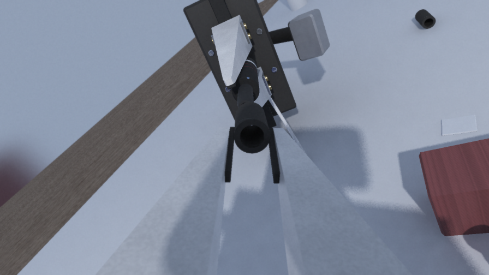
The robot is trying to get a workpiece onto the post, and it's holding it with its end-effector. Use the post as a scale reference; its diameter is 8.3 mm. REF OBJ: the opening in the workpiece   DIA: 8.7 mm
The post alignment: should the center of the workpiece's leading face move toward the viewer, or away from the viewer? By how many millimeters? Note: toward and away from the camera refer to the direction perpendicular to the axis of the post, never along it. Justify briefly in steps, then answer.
Leading end at (250, 116), post at (245, 106)
Gap along the axis ≈ 10.5 mm
Pushed straight on, it lands at (250, 108)
Its miss has a component of 1.6 px away from the viewer
Scale that way ≈ 2.02 px/mm
Offset = 1.6 / 2.02 = 0.8 mm
Final answer: 0.8 mm toward
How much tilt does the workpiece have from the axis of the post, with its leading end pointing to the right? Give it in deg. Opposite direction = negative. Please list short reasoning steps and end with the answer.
Leading end at (250, 116)
20 mm back along its center line: (251, 130)
If it were straight, that would be at (250, 134)
The difference has a component of 1.0 px to the right
At about 2.63 px/mm, that's 1.0 / 2.63 = 0.4 mm
Its back end leans asin(0.4 / 20) = 1° that way, so its leading end points to the left
Final answer: -1
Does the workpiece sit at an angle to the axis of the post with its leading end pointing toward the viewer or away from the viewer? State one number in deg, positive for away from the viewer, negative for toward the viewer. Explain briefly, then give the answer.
If it were straight, the workpiece would be seen about 21° from end-on
It's seen about 16° from end-on
Its back end leans 21 - 16 = 5° toward the viewer, so its leading end points away from the viewer
Final answer: 5
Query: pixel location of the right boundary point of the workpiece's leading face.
(264, 116)
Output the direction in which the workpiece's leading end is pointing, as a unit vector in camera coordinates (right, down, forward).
[-0.01, -0.34, 0.94]
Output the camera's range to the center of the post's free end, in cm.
14.5 cm
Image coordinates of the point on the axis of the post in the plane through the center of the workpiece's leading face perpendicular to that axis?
(245, 114)
